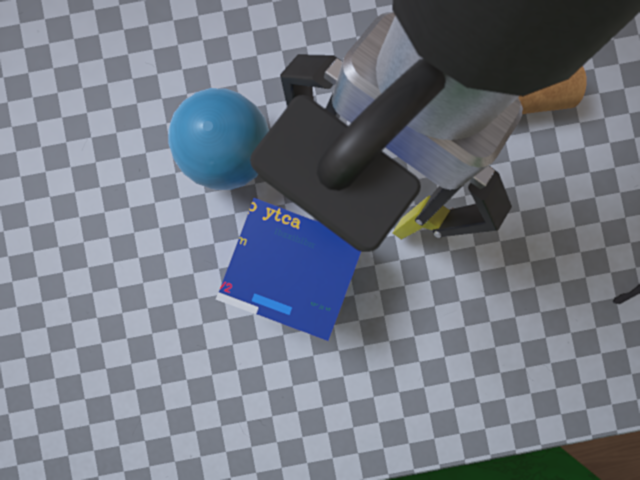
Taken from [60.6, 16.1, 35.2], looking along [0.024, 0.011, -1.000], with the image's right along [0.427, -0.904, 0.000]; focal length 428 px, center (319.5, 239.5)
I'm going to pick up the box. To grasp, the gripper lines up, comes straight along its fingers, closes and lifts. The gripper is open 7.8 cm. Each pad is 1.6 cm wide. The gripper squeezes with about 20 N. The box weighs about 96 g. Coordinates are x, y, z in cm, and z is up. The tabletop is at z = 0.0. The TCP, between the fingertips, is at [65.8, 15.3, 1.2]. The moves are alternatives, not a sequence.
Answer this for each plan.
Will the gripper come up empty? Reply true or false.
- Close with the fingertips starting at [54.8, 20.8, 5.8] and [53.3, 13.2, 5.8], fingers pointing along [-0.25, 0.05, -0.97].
true
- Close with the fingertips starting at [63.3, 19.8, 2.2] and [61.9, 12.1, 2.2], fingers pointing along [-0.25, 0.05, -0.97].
true
